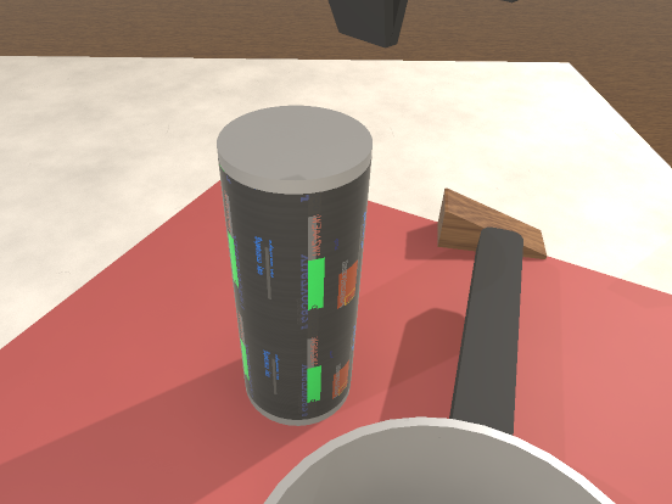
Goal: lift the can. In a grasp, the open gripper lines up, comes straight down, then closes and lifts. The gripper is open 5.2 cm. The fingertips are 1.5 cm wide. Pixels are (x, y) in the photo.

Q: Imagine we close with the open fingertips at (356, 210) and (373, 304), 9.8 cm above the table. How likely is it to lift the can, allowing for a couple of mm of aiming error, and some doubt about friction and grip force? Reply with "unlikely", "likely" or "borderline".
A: unlikely
